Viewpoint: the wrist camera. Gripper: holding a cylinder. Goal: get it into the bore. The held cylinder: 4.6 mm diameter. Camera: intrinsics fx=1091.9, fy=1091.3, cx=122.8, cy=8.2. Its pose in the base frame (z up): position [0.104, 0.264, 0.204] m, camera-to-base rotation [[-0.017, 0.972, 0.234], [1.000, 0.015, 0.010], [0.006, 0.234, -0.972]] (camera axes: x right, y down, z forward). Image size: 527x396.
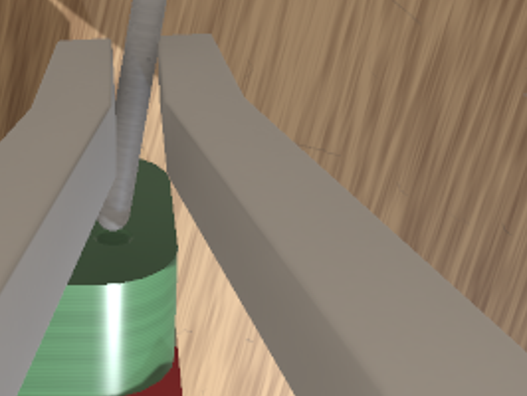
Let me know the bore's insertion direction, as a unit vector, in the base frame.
[1.00, 0.00, 0.00]
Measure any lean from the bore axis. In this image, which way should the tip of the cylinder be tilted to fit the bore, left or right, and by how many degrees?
Right, 8.7 degrees
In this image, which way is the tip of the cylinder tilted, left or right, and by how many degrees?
Left, 8.7 degrees
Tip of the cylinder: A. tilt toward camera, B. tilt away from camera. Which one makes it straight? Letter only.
B
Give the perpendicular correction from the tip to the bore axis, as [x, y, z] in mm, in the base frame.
[0.0, 0.4, -6.0]
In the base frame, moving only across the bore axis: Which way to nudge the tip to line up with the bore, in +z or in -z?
-z
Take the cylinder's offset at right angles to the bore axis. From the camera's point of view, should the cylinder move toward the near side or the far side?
Toward the far side.
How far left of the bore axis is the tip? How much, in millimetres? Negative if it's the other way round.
0.4
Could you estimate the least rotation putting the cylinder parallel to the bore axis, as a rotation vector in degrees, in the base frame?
[0, 10, 9]
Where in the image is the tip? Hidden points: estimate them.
(110, 229)
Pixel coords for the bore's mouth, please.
(113, 236)
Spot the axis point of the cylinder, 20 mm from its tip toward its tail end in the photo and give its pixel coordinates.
(134, 87)
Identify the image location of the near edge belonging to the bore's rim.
(113, 243)
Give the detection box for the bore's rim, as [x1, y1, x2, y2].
[96, 228, 130, 243]
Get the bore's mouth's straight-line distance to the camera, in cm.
16.0 cm
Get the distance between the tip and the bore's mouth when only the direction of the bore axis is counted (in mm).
3.8
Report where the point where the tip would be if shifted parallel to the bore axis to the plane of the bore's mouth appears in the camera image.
(109, 255)
